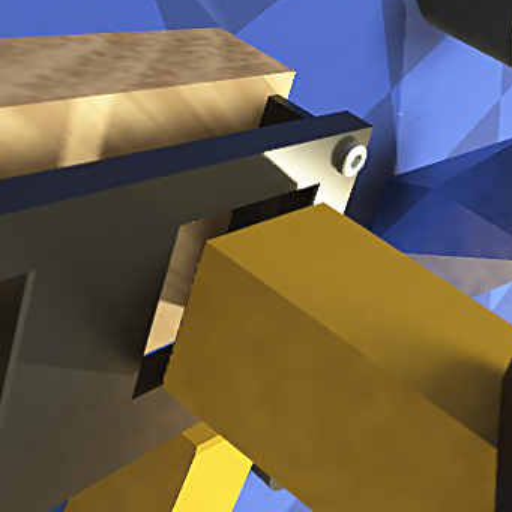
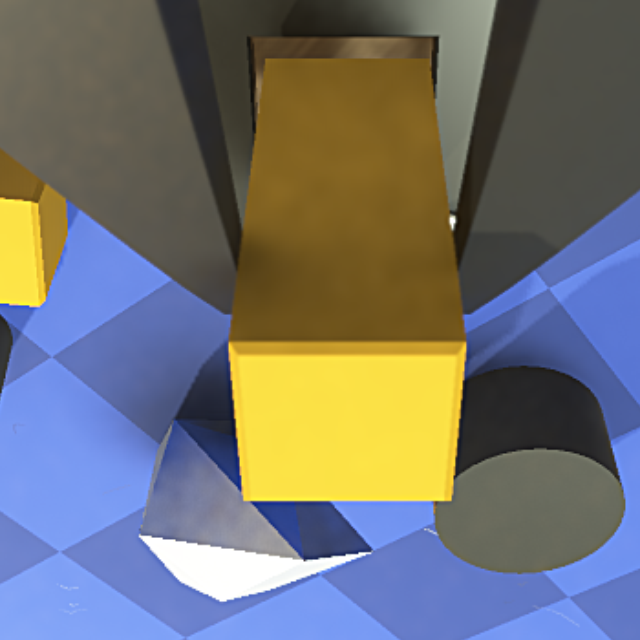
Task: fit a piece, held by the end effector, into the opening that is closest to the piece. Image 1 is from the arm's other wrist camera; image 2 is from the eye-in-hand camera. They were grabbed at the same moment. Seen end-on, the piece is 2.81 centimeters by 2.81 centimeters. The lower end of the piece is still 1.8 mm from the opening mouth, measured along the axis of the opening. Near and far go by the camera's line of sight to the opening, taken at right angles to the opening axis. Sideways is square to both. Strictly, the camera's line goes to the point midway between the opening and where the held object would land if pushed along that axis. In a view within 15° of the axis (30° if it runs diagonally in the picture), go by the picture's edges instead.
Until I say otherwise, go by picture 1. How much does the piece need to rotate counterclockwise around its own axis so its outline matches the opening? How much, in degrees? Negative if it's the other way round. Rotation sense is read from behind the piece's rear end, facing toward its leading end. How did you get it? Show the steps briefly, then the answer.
Across its leading end, its midline runs from (222, 346) to (262, 222)
Matched to the opening, that would run from (222, 346) to (262, 222)
So it's rolled about 0°
Answer: 0
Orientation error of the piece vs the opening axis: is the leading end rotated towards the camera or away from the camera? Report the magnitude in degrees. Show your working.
Leading end at (241, 286)
50 mm back along its center line: (484, 462)
If it were straight, that would be at (485, 461)
The difference has a component of 0.0 px towards the camera
At about 1.09 px/mm, that's 0.0 / 1.09 = 0.0 mm
Its rear end leans asin(0.0 / 50) = 0° that way
Answer: 0°
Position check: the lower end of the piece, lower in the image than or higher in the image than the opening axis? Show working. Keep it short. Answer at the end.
Leading end at (241, 286), opening at (231, 284)
Gap along the axis ≈ 1.8 mm
Pushed straight in, it lands at (234, 280)
Its miss has a component of 4.8 px up in the image
Scale that way ≈ 6.18 px/mm
Offset = 4.8 / 6.18 = 0.8 mm
Answer: Higher
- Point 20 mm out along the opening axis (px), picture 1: (321, 349)
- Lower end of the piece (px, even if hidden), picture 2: (347, 128)
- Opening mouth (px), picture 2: (343, 121)
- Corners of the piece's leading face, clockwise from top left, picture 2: (273, 61), (421, 61), (415, 189), (279, 189)
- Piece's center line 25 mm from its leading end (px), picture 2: (347, 203)
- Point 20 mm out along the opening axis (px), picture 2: (343, 180)
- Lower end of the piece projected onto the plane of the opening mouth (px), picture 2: (347, 123)
